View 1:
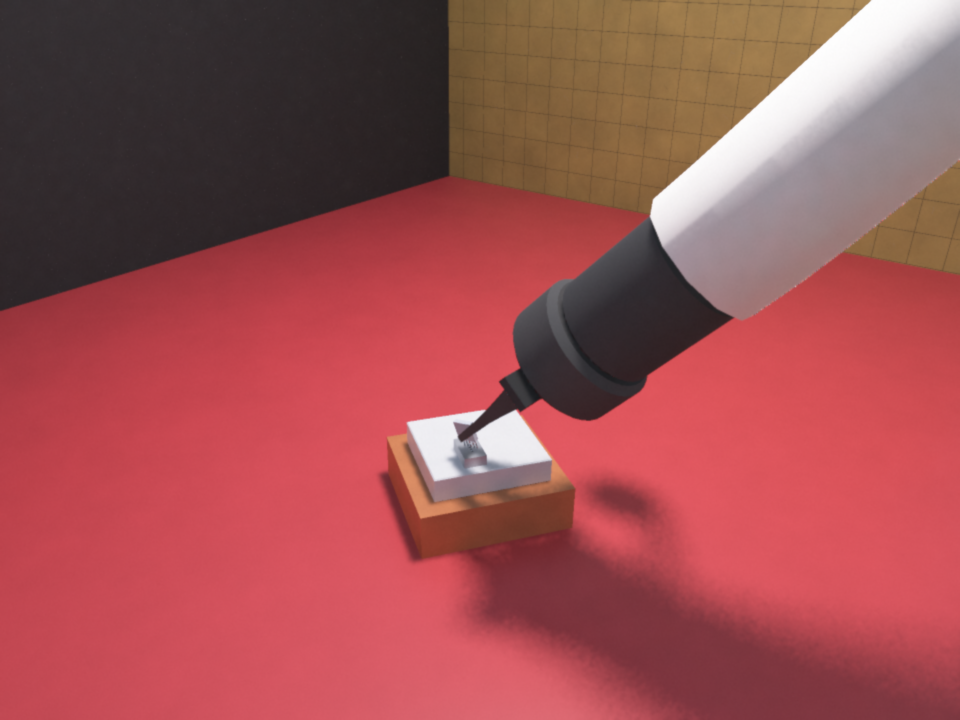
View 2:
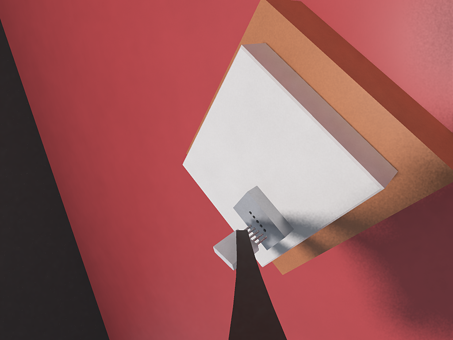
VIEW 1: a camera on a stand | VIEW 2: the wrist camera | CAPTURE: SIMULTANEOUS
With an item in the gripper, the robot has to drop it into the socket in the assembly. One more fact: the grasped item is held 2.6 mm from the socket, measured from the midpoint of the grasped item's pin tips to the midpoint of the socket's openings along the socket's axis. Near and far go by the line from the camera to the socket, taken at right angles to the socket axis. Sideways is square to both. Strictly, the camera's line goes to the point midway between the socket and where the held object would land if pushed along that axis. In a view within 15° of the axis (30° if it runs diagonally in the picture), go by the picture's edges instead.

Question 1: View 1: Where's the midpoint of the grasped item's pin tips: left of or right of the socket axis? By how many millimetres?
Right, 0.8 mm
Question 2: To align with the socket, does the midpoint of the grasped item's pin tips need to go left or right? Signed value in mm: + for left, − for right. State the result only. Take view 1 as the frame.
0.8
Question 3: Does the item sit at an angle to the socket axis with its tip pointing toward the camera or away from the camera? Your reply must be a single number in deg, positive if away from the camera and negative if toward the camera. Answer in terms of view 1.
3.5
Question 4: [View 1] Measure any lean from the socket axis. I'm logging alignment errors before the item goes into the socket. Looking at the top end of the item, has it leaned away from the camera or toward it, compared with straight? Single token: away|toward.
toward
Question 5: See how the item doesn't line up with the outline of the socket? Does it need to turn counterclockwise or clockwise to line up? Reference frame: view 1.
clockwise
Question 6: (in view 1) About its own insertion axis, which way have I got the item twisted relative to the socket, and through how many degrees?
Counterclockwise, through 37.4 degrees.
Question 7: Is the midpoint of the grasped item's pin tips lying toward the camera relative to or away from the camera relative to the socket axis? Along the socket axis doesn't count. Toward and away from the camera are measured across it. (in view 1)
Toward
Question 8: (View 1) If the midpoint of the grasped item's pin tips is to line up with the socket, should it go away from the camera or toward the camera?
Away
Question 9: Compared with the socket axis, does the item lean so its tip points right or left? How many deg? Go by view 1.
Right, 16.2 degrees
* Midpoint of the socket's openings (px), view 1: (469, 447)
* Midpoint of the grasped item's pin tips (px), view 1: (471, 446)
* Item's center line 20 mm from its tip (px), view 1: (462, 422)
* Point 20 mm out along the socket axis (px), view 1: (470, 421)
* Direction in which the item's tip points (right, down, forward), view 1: [0.27, 0.83, 0.48]
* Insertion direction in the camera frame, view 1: [-0.01, 0.89, 0.45]
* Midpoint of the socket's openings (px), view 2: (257, 221)
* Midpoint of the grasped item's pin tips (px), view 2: (258, 230)
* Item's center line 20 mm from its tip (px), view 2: (223, 257)
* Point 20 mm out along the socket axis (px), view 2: (228, 244)
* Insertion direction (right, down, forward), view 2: [0.68, -0.34, 0.65]
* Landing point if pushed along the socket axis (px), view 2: (262, 228)
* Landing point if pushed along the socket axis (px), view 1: (471, 450)
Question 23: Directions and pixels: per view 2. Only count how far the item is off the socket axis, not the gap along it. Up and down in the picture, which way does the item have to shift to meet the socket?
Up
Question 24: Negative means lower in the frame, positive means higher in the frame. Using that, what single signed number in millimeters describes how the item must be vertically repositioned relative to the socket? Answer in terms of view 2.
+3.6 mm
